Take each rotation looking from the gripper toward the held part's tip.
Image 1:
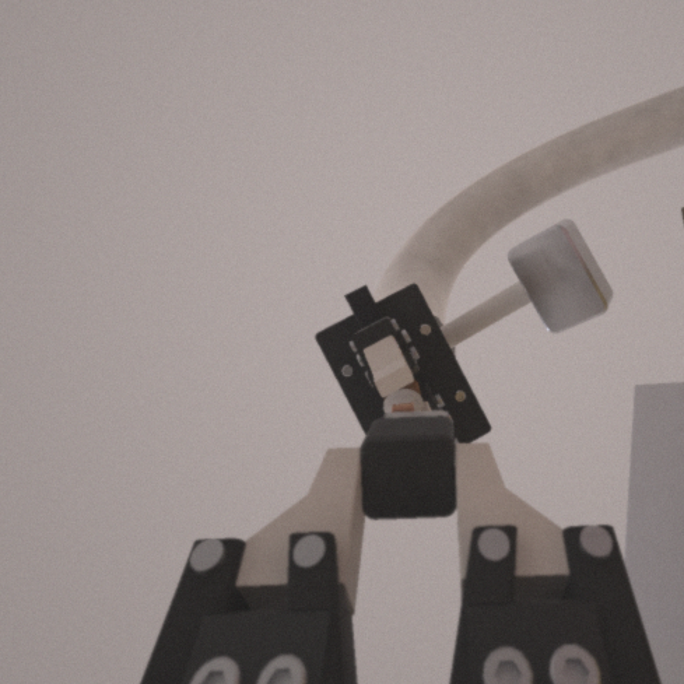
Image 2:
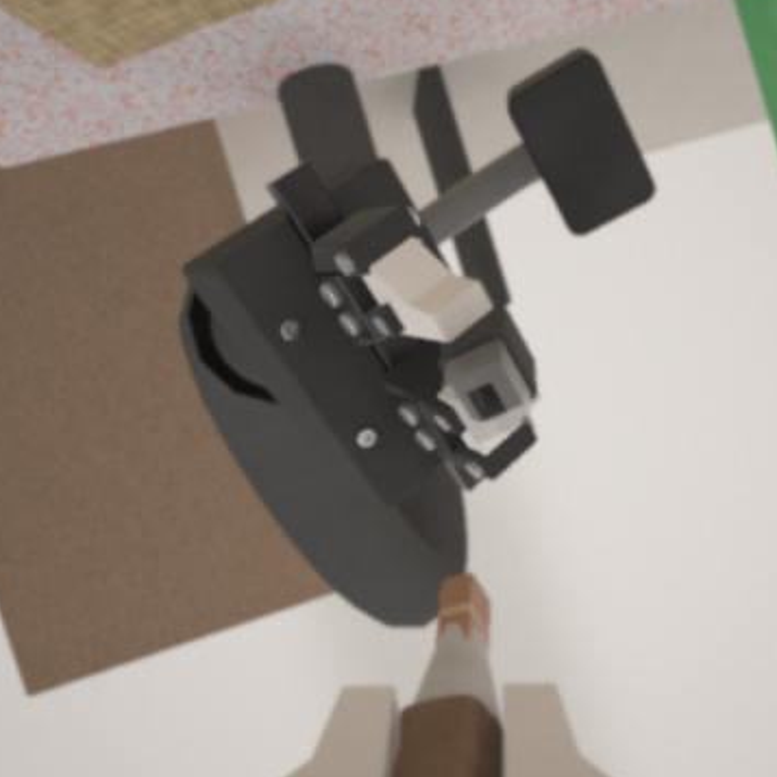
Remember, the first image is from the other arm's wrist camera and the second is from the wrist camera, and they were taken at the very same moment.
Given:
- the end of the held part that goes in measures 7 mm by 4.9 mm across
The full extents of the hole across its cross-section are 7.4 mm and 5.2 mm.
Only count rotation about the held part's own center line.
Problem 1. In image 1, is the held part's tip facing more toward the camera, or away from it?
toward

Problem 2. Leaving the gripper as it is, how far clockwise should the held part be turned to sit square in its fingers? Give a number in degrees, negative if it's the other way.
22

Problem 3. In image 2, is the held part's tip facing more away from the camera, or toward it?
away
